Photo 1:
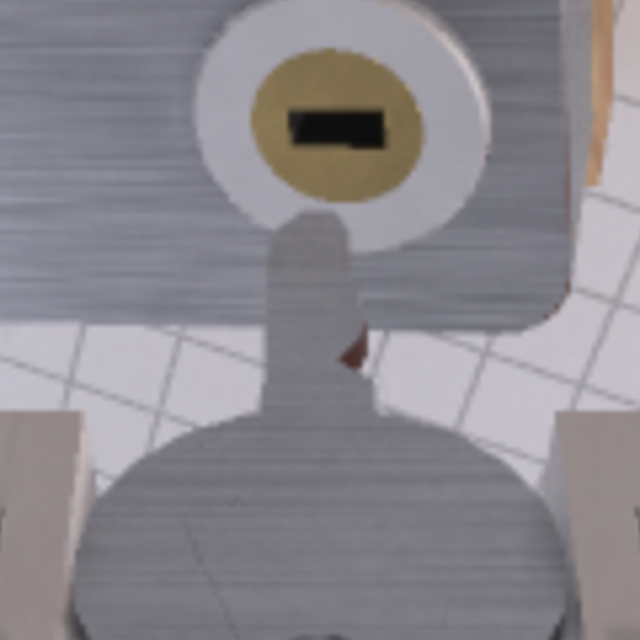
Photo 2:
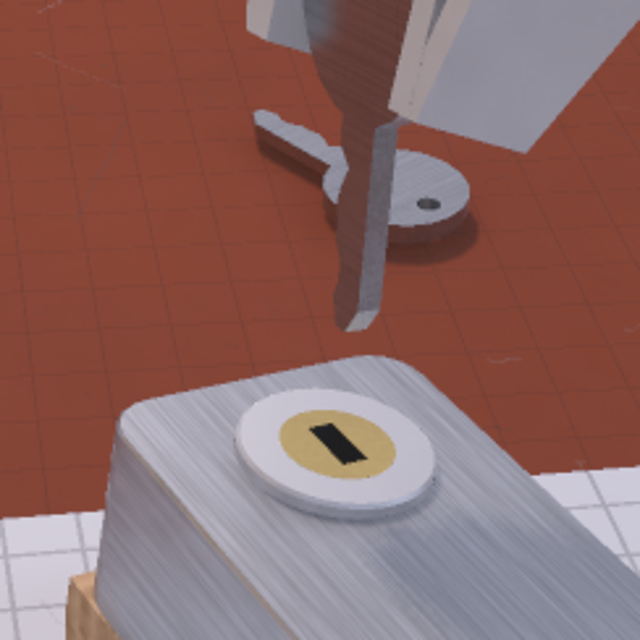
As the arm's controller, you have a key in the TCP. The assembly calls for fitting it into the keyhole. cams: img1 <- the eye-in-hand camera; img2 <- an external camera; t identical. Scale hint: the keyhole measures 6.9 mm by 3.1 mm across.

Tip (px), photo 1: [320, 226]
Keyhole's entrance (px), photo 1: [337, 128]
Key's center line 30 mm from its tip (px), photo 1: [320, 537]
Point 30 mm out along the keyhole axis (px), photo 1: [244, 381]
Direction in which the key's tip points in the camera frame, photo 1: [0.00, -0.57, 0.82]
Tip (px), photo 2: [350, 327]
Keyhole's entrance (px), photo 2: [337, 443]
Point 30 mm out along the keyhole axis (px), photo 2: [393, 190]
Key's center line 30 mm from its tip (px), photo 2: [377, 32]
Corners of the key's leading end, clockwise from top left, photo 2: [335, 325], [357, 322], [366, 329], [344, 332]
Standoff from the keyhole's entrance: 14 mm
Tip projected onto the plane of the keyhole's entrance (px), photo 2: [327, 437]
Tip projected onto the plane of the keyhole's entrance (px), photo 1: [355, 123]
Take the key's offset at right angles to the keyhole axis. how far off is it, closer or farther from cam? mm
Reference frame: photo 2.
farther, 1 mm
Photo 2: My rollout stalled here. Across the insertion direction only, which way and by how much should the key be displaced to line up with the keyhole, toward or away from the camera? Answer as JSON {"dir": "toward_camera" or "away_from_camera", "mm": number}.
{"dir": "toward_camera", "mm": 1}
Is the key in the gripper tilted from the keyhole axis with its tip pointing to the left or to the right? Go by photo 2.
Right
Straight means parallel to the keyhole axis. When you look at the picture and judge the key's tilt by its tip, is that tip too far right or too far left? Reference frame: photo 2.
The tip is too far right.
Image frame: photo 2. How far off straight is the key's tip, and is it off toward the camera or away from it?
8°, toward the camera
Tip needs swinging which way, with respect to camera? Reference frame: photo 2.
Away from the camera.
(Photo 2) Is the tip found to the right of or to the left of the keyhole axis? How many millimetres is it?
Left, 1 mm
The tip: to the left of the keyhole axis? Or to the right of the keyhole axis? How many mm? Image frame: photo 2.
Left, 1 mm
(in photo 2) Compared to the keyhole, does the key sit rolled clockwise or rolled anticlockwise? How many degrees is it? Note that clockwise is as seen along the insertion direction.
Clockwise, 6°
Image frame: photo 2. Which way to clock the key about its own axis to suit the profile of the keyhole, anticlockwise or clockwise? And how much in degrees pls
Anticlockwise, 6°
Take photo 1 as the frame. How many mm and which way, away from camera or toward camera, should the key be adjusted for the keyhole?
1 mm away from the camera.
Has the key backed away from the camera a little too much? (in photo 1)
No
